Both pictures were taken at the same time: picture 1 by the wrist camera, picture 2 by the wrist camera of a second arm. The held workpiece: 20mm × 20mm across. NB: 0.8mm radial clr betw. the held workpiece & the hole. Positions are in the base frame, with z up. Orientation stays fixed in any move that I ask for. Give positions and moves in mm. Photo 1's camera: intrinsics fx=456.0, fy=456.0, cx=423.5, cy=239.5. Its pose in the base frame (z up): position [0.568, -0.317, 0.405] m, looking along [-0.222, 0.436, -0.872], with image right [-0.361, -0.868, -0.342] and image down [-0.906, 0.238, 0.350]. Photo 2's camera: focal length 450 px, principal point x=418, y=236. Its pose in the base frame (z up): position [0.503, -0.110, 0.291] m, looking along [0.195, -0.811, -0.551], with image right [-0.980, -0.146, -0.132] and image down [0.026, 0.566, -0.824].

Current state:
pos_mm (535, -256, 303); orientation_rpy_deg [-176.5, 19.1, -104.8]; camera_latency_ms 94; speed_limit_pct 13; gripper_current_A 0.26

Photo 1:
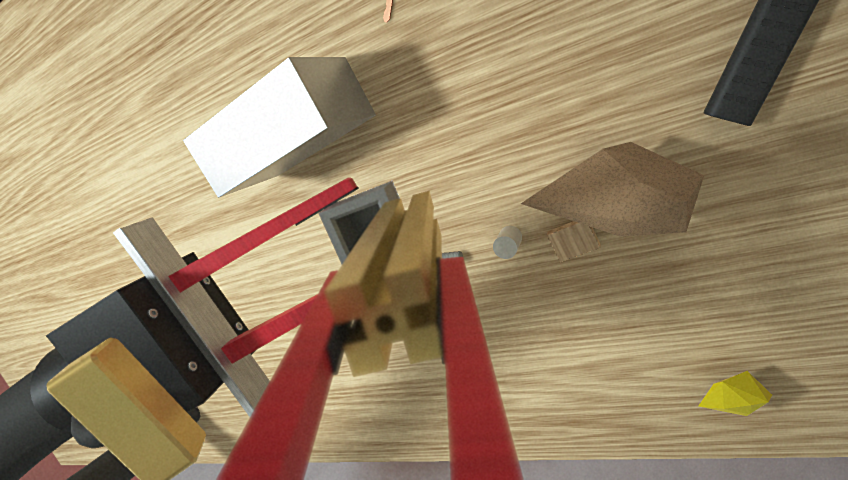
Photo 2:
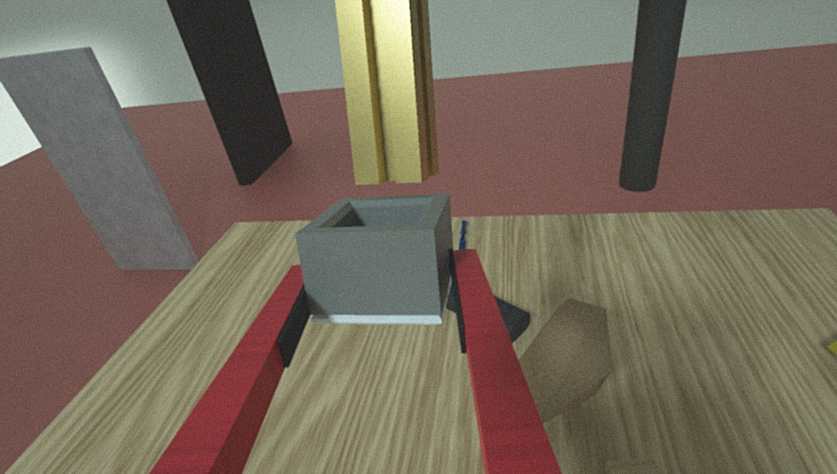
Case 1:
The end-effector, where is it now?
(535, -256, 303)
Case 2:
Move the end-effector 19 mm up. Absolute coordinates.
(535, -256, 322)
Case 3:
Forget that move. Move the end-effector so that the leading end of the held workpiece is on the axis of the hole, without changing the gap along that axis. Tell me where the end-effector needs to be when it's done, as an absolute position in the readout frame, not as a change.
(535, -233, 309)
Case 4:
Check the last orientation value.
[-176.5, 19.1, -104.8]
